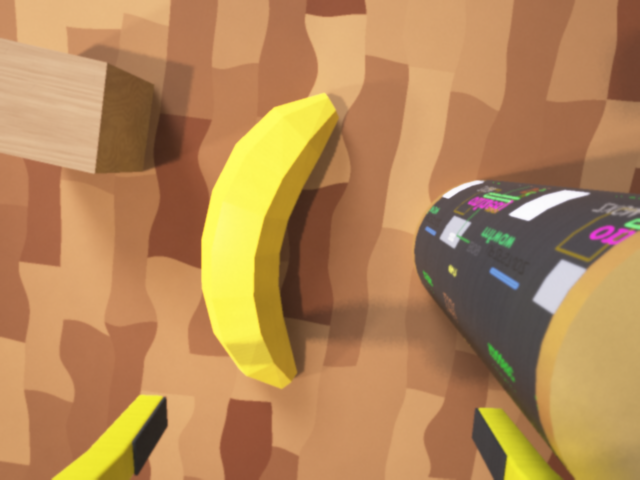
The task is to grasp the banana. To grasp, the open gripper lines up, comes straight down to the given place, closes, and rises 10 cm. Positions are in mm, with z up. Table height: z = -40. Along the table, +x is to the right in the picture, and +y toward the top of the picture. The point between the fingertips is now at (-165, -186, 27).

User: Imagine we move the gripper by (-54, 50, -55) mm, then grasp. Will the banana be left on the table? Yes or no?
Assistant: No

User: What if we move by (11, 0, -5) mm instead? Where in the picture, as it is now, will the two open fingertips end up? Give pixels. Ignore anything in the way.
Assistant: (202, 402) and (497, 413)

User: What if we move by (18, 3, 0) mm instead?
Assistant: (217, 404) and (525, 415)

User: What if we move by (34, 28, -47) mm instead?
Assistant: (278, 292) and (515, 300)

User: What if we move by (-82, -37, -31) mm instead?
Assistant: (17, 442) and (254, 451)

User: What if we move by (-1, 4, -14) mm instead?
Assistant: (179, 378) and (459, 389)

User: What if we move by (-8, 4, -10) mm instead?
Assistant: (157, 383) and (442, 394)

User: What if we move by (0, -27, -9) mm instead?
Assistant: (181, 459) and (459, 470)

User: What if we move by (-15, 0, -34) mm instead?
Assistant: (165, 362) and (409, 371)
